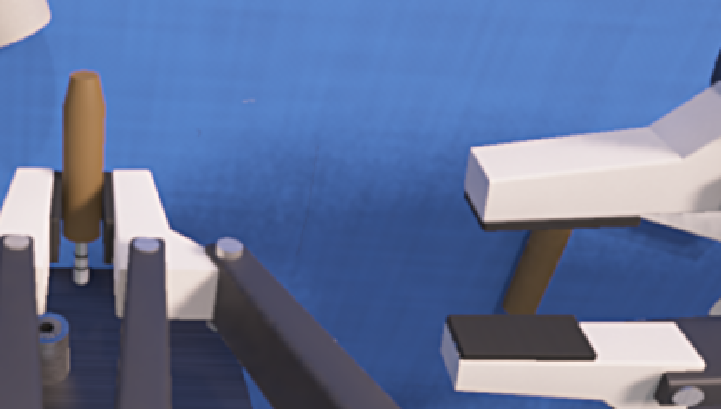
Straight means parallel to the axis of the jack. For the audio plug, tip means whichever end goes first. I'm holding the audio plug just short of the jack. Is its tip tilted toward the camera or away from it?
Toward the camera.
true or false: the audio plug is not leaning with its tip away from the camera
true
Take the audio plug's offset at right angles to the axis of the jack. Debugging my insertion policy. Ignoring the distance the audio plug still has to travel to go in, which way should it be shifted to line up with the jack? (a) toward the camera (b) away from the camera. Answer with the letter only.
b
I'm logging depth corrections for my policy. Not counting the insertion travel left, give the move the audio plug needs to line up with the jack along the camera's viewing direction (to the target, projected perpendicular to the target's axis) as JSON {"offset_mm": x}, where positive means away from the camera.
{"offset_mm": 1.8}
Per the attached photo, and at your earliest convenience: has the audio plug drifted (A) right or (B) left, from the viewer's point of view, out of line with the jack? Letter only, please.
A
